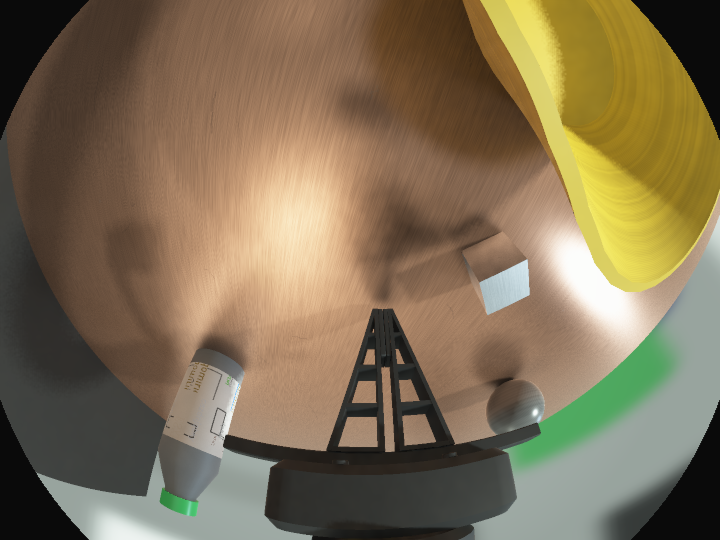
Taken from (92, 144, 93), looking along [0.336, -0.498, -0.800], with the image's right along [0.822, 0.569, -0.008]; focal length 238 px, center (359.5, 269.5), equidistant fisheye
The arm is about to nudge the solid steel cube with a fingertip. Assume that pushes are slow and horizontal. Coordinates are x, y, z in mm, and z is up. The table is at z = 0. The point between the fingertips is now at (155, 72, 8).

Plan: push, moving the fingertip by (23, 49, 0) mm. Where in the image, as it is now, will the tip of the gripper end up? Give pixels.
(478, 275)

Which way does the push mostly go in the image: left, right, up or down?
right

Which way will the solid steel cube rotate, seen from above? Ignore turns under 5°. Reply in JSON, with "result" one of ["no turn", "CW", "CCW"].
{"result": "no turn"}

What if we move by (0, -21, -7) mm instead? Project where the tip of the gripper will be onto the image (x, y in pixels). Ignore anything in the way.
(359, 326)

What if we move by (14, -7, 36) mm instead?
(398, 387)

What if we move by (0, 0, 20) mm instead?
(384, 347)
